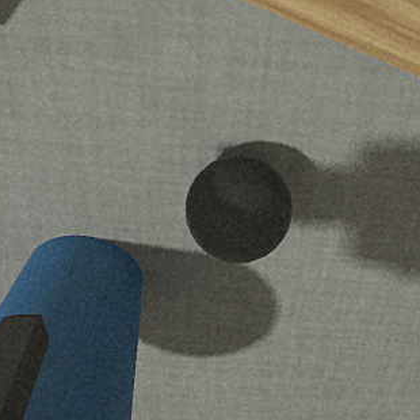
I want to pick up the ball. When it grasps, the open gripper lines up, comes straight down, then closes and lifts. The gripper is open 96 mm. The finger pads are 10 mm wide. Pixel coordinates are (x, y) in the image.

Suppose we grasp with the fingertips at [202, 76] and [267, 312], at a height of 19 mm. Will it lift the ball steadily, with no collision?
Yes
